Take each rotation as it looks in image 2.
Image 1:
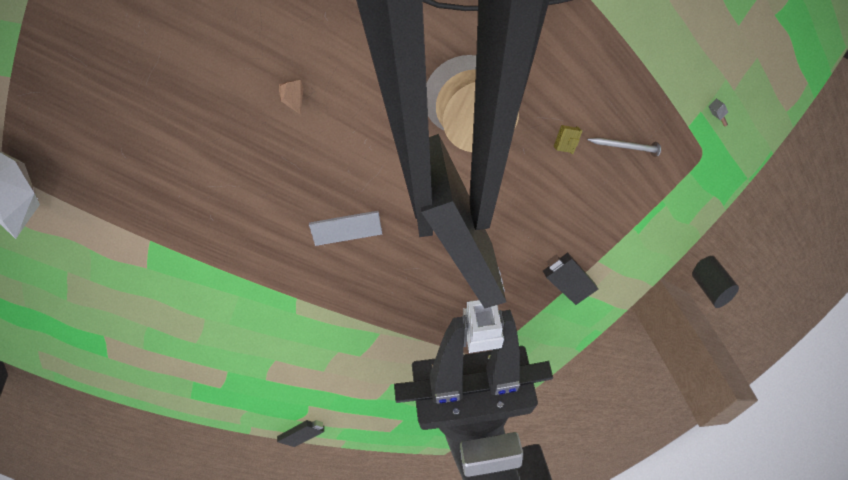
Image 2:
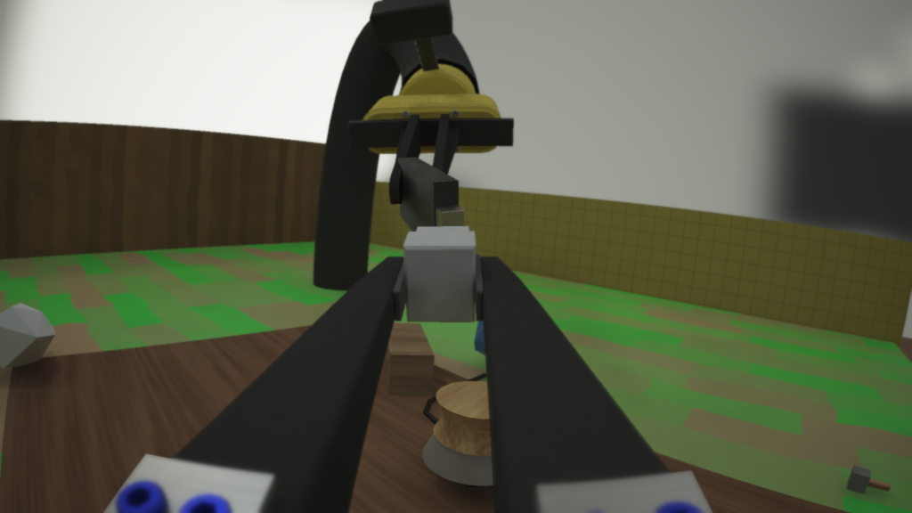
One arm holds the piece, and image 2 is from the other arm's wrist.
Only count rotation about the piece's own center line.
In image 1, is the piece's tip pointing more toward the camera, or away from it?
away
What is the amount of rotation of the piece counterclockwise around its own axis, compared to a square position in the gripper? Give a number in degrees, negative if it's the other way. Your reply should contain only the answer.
0.1
